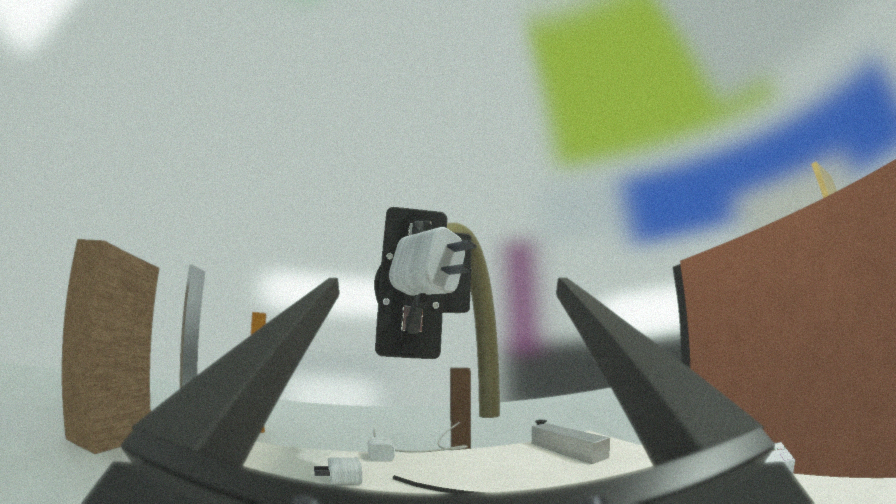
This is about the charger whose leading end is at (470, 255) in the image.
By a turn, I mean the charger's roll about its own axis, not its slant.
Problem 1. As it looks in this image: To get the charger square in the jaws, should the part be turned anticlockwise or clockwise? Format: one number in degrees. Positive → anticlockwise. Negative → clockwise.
14
